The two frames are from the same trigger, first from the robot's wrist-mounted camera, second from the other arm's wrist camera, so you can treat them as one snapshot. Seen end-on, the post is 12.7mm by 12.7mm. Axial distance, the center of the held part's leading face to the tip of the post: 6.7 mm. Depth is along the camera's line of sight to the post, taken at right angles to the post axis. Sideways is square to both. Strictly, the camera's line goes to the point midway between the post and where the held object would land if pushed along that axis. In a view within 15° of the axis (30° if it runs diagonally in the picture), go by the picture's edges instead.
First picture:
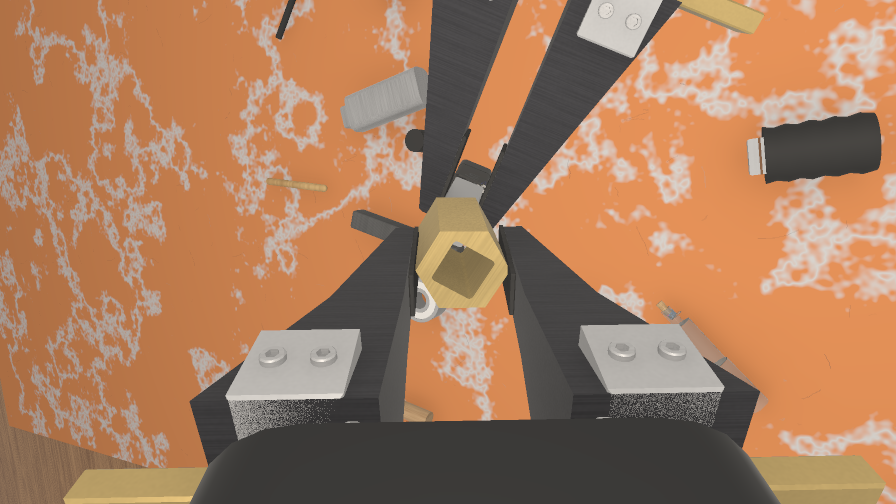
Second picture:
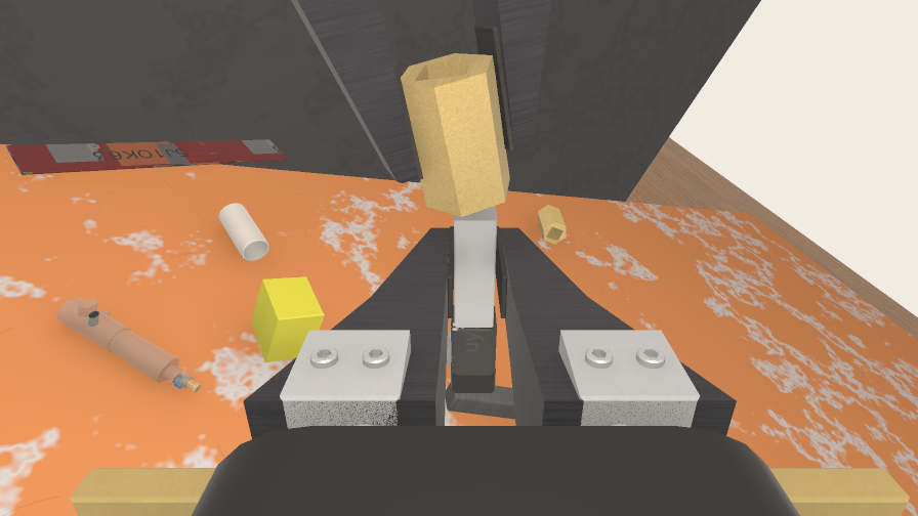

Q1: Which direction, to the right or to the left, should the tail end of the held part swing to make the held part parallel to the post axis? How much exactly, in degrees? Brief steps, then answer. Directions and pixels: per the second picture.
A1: Leading end at (469, 193)
30 mm back along its center line: (449, 93)
If it were straight, that would be at (470, 88)
The difference has a component of 20.0 px to the left
At about 3.84 px/mm, that's 20.0 / 3.84 = 5.2 mm
Its tail end leans asin(5.2 / 30) = 10° that way, so its leading end points to the right
So: Right, 10°

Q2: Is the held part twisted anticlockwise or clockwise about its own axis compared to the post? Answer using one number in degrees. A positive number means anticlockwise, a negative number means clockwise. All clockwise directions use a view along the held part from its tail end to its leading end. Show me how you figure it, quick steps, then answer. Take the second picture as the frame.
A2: Across its leading end, its midline runs from (432, 195) to (507, 190)
Matched to the post, that would run from (431, 199) to (507, 187)
So it's rolled about 10° clockwise
So: -10

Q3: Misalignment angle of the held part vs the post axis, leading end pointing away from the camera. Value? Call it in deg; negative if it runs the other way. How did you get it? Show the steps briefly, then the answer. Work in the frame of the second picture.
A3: If it were straight, the held part would be seen about 66° from end-on
It's seen about 61° from end-on
Its tail end leans 66 - 61 = 5° nearer to the camera, so its leading end points further from the camera
So: +5

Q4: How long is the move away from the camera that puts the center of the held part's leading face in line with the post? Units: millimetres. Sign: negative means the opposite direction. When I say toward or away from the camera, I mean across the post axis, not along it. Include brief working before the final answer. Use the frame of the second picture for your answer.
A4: The second picture: leading end at (469, 193), post at (475, 211)
The first picture: leading end at (455, 229), post at (451, 226)
Let g be the gap along the axis, d the offset away from the second picture's camera, and s the offset to the right in the second picture
s ≈ -1.7 mm
In the second picture it looks 5.1 mm out along the axis: 0.9 g + 0.43 d = 5.1
In the first picture it looks 0.5 mm out along the axis: 0.37 g + 0.93 d + 0.01 s = 0.5
Solving: g = 6.7 mm, d = -2.1 mm
So: +2.1

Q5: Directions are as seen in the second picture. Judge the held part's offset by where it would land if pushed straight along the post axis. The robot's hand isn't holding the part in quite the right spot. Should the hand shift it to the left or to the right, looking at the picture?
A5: It should shift it to the right.

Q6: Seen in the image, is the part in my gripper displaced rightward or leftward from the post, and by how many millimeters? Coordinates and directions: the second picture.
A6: Leftward, 1.7 mm
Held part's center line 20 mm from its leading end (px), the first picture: (459, 249)
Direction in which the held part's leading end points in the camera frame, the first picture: [-0.05, -0.33, 0.94]
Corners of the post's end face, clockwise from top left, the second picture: (454, 202), (495, 202), (497, 220), (453, 220)
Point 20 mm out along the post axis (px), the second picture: (475, 147)
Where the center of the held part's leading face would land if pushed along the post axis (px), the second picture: (469, 214)
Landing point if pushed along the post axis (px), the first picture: (457, 222)
